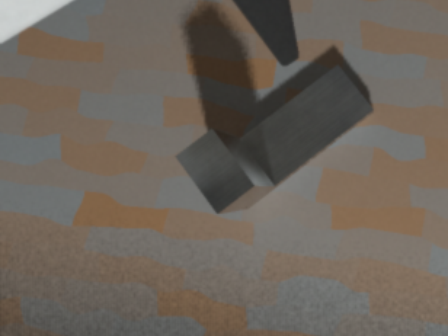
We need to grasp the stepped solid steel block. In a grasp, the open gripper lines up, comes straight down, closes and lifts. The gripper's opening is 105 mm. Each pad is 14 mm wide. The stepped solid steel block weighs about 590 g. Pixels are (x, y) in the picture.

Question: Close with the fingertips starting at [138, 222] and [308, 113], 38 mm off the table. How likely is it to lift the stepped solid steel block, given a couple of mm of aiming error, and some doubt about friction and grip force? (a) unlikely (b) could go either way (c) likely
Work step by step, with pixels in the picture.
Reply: Way in: clear.
The fingers overlap it by 24 mm from their tips.
Width at the pads: 23 mm
Once gripped, the pads press on it head-on.
Weight: about 590 g
Center of mass: [261, 154], 17 mm horizontally from the middle of where it's gripped
The pads can hold that.
Answer: c
